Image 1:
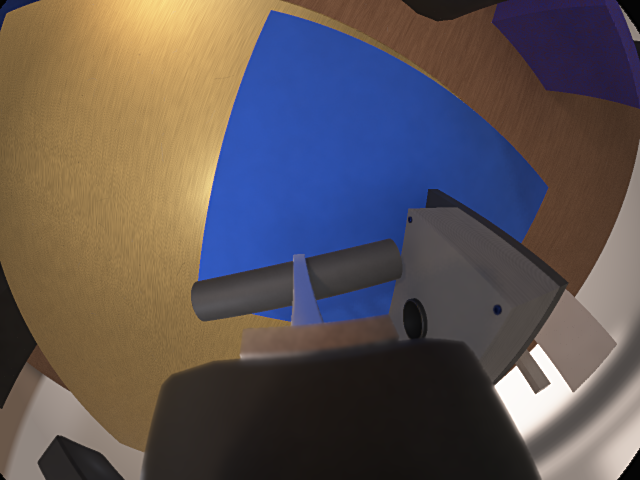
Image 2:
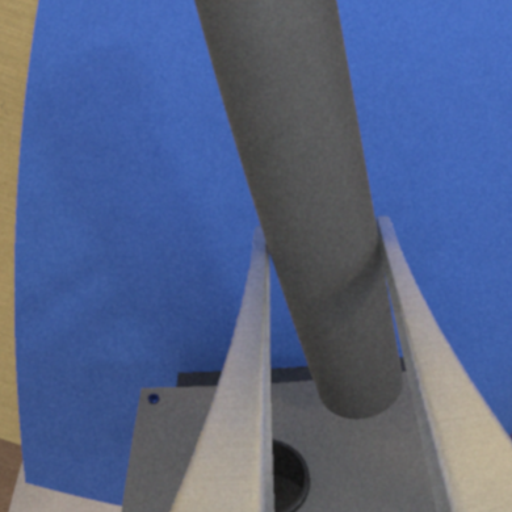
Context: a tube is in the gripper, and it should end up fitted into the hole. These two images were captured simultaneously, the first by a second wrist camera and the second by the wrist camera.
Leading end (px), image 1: [393, 258]
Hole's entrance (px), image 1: [411, 321]
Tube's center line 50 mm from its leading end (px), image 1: [319, 277]
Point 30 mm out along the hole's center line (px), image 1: [370, 328]
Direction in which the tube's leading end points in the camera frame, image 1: [0.97, -0.22, 0.05]
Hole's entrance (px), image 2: [259, 477]
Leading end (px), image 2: [360, 383]
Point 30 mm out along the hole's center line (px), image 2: [243, 423]
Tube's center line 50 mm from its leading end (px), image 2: [332, 276]
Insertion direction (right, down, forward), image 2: [0.02, 0.88, 0.48]
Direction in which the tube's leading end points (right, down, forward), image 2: [0.16, 0.84, 0.53]
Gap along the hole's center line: 9 mm
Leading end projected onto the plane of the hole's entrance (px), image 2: [360, 400]
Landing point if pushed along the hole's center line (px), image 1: [405, 257]

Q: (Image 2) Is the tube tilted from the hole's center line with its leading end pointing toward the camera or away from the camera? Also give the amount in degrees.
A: Away, 2°

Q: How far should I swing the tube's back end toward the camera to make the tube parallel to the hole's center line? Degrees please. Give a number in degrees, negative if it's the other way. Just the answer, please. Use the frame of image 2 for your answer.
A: -2

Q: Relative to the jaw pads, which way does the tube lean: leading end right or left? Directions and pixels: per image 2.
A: Right

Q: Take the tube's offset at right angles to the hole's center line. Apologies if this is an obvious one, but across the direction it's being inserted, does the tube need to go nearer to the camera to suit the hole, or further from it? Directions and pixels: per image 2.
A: nearer

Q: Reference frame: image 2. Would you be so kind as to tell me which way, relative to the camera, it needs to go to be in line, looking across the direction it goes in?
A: Toward the camera

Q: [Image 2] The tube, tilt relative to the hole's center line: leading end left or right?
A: Right

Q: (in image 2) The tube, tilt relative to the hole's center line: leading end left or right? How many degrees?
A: Right, 8°

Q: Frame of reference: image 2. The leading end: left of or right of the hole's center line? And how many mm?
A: Right, 35 mm

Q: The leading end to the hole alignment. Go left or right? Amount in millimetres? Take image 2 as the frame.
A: Left, 35 mm

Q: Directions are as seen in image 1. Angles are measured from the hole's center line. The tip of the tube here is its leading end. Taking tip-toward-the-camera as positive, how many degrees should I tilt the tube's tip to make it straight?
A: -4 degrees

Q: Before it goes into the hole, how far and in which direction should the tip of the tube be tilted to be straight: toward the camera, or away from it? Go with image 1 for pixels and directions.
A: 4° away from the camera
